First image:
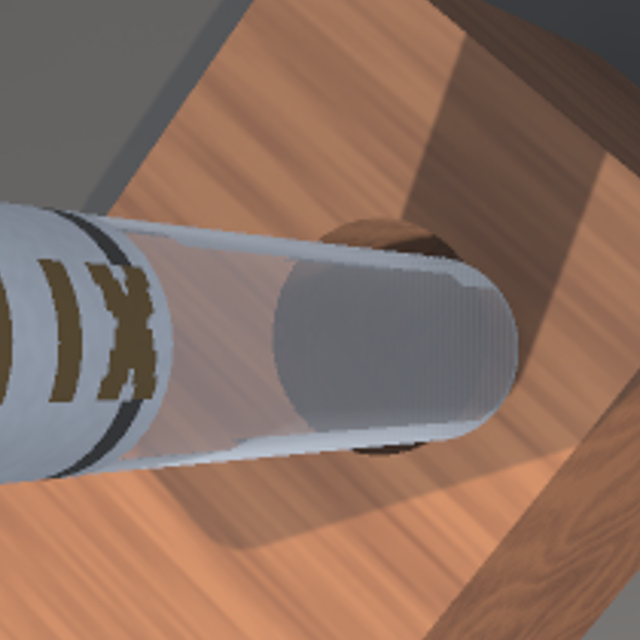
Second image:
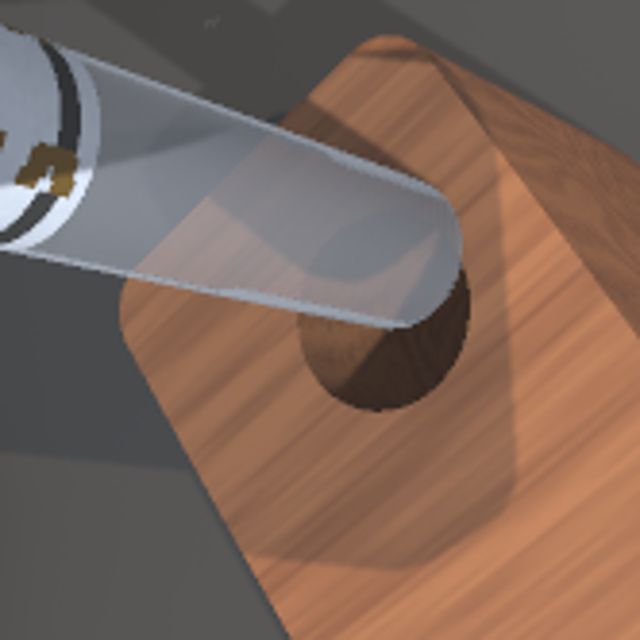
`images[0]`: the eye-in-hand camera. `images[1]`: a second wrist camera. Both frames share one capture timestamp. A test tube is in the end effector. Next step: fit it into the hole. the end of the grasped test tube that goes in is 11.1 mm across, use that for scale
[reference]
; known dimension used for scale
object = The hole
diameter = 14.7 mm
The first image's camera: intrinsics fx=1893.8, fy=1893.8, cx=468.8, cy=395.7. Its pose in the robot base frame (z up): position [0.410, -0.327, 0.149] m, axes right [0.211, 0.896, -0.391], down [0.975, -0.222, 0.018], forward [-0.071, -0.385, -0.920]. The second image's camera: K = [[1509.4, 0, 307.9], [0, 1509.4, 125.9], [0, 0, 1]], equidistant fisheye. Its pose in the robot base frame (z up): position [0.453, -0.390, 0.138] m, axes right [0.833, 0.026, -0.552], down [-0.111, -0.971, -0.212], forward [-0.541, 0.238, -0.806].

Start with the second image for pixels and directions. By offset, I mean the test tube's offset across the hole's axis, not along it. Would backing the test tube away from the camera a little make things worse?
No

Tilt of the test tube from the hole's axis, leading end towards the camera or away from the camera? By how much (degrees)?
0 degrees

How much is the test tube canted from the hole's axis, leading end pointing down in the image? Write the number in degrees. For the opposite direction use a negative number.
0

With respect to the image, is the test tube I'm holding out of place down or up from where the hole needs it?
up

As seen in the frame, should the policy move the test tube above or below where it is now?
Below
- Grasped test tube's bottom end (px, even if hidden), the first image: x=440, y=349
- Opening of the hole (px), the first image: x=377, y=336
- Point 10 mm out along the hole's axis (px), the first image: x=300, y=335
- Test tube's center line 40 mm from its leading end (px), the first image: x=49, y=344
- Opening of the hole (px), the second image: x=381, y=311
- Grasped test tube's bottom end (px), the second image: x=401, y=254
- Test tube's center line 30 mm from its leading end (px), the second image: x=135, y=178
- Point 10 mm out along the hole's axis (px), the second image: x=305, y=294
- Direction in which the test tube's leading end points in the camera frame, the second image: [0.55, 0.21, 0.81]
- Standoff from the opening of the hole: 0.2 mm
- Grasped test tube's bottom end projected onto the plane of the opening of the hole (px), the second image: x=402, y=254
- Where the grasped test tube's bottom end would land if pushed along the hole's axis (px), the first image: x=441, y=349

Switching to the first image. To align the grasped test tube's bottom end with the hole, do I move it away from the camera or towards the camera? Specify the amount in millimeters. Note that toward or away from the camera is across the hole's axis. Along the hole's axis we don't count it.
Away, 4.4 mm

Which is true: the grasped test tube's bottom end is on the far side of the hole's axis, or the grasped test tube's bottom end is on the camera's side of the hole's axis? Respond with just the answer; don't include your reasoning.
Camera's side
